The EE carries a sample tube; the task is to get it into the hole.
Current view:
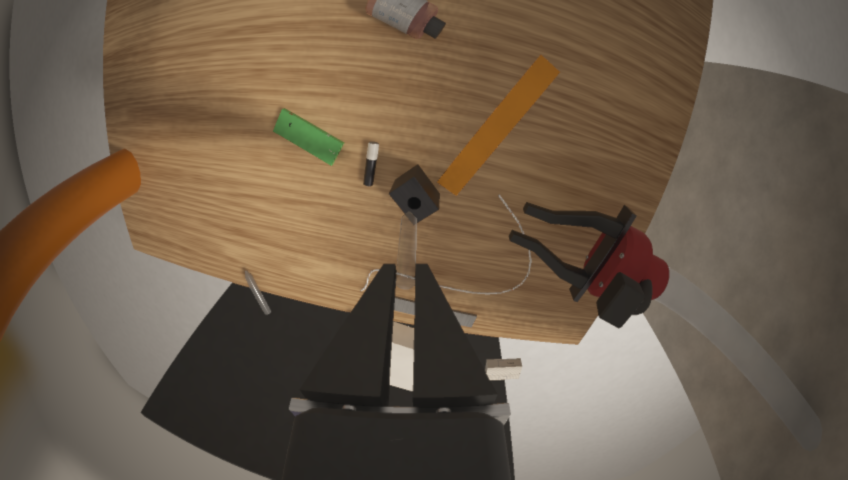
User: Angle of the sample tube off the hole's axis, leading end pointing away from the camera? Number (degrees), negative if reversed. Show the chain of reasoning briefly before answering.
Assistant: Leading end at (409, 213)
50 mm back along its center line: (407, 252)
If it were straight, that would be at (400, 246)
The difference has a component of 4.7 px farther from the camera
At about 1.3 px/mm, that's 4.7 / 1.3 = 3.6 mm
Its tail end leans asin(3.6 / 50) = 4° that way, so its leading end points closer to the camera
=> -4

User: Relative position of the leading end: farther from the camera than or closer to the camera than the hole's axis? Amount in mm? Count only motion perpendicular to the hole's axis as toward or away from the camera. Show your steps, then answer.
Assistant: Leading end at (409, 213), hole at (414, 203)
Gap along the axis ≈ 35.0 mm
Pushed straight in, it lands at (413, 195)
Its miss has a component of 7.0 px closer to the camera
Scale that way ≈ 1.03 px/mm
Offset = 7.0 / 1.03 = 6.8 mm
=> 6.8 mm closer

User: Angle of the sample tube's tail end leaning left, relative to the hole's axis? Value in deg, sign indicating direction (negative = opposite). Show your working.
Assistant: Leading end at (409, 213)
50 mm back along its center line: (407, 252)
If it were straight, that would be at (400, 246)
The difference has a component of 7.3 px right
At about 1.56 px/mm, that's 7.3 / 1.56 = 4.7 mm
Its tail end leans asin(4.7 / 50) = 5° that way, so its leading end points left
=> -5
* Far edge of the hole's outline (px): (412, 209)
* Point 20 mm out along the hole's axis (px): (411, 212)
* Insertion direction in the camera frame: [0.08, -0.51, 0.86]
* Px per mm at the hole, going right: 1.1
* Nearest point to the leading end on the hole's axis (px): (410, 221)
